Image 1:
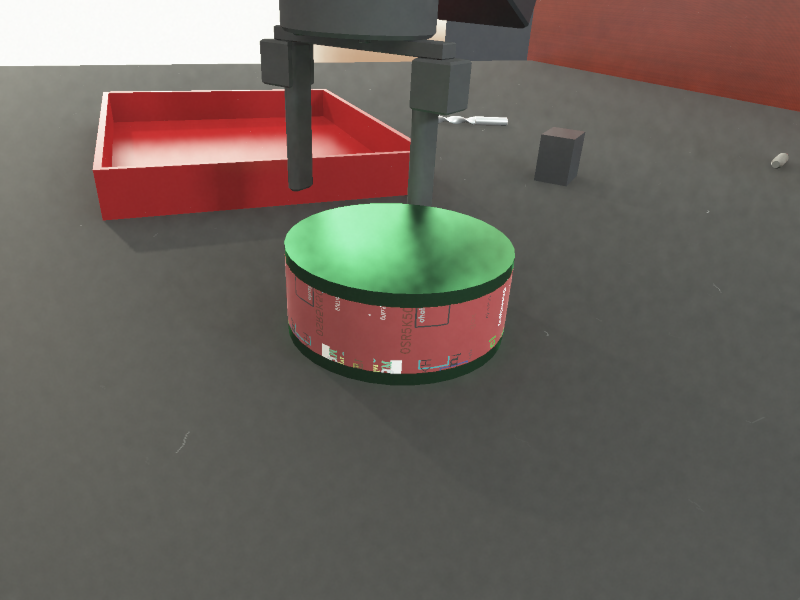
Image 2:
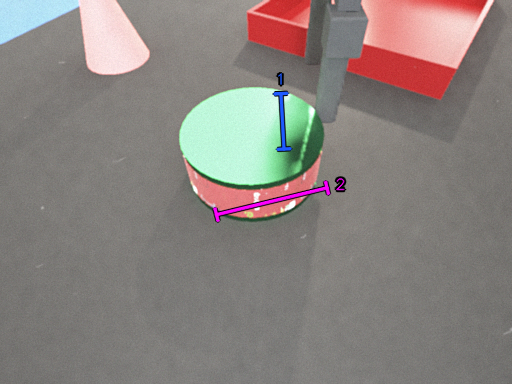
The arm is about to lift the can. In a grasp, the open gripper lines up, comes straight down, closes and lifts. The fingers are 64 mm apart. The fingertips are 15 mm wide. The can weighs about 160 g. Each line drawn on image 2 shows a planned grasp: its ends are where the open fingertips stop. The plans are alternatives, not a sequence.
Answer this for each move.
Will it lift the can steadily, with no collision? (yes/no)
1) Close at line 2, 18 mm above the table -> no
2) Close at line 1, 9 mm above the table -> no
